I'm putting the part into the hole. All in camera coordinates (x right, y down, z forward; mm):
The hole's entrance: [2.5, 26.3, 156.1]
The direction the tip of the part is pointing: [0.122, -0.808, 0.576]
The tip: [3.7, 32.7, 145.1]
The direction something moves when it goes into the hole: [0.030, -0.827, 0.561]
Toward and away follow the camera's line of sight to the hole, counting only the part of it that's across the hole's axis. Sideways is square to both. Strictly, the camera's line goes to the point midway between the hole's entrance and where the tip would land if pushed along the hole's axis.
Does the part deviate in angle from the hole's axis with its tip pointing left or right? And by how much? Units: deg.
right, 5°
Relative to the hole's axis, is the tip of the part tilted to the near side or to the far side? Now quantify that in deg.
far side, 1°
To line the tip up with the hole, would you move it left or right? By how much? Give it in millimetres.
left, 1.6 mm
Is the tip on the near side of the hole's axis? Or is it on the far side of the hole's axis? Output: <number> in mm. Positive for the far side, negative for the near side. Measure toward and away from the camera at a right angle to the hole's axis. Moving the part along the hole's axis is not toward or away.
-5.5
